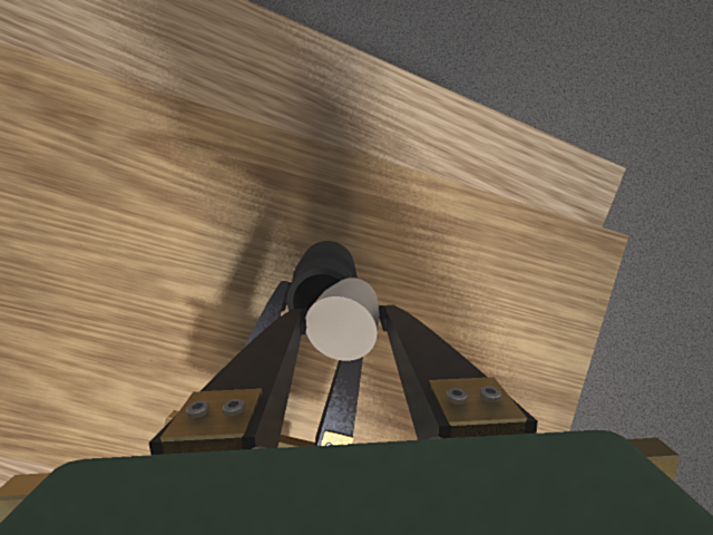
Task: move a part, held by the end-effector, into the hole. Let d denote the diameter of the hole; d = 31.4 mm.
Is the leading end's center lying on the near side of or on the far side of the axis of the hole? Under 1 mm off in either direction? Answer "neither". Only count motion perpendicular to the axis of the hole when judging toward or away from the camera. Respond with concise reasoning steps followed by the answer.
Leading end at [354, 299], hole at [321, 301]
Gap along the axis ≈ 7.9 mm
Pushed straight in, it lands at [353, 295]
Its miss has a component of 7.4 px to the near side
Scale that way ≈ 1.76 px/mm
Offset = 7.4 / 1.76 = 4.2 mm
=> near side
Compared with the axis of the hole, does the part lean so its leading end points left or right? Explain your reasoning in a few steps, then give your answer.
Leading end at [354, 299]
30 mm back along its center line: [340, 329]
If it were straight, that would be at [357, 319]
The difference has a component of 16.4 px left
At about 2.26 px/mm, that's 16.4 / 2.26 = 7.3 mm
Its back end leans asin(7.3 / 30) = 14° that way, so its leading end points right
=> right
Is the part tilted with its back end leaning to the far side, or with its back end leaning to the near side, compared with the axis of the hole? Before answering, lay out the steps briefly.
Leading end at [354, 299]
30 mm back along its center line: [340, 329]
If it were straight, that would be at [357, 319]
The difference has a component of 12.0 px to the far side
At about 2.14 px/mm, that's 12.0 / 2.14 = 5.6 mm
Its back end leans asin(5.6 / 30) = 11° that way, so its leading end points to the near side
=> far side
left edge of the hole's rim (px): [293, 301]
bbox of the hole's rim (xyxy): [293, 274, 350, 328]
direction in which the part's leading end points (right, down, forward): [0.20, -0.37, 0.91]
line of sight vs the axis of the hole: 17 degrees
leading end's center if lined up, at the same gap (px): [321, 306]
